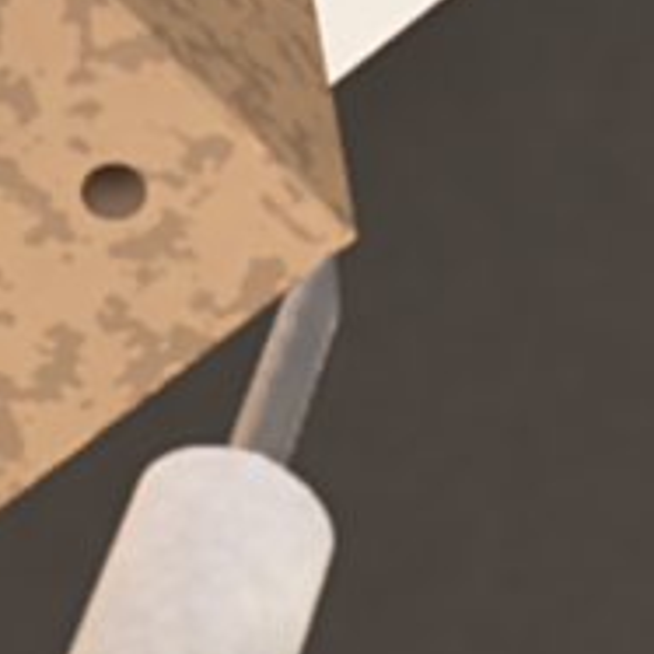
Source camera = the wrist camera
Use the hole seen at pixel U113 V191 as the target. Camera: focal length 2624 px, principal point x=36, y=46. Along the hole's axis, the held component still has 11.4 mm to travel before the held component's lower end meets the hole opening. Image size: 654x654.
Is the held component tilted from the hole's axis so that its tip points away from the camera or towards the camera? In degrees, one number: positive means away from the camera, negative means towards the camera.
-9

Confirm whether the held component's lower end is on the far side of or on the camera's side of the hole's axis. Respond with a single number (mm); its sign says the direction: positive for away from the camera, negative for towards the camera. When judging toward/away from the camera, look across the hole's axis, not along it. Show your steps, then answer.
Tip at x=331, y=253, hole at x=113, y=191
Gap along the axis ≈ 11.4 mm
Pushed straight in, it lands at x=314, y=147
Its miss has a component of 29.4 px towards the camera
Scale that way ≈ 15.94 px/mm
Offset = 29.4 / 15.94 = 1.8 mm
Answer: -1.8

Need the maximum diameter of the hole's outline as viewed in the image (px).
67 px

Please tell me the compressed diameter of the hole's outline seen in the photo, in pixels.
58 px

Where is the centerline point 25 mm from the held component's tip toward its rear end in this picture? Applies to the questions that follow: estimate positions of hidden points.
x=199, y=614

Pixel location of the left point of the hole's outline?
x=80, y=194

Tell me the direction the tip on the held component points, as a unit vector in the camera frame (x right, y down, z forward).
[0.31, -0.57, 0.76]

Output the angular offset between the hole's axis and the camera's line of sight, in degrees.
29 degrees

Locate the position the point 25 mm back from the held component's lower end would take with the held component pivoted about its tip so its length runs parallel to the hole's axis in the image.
x=377, y=556
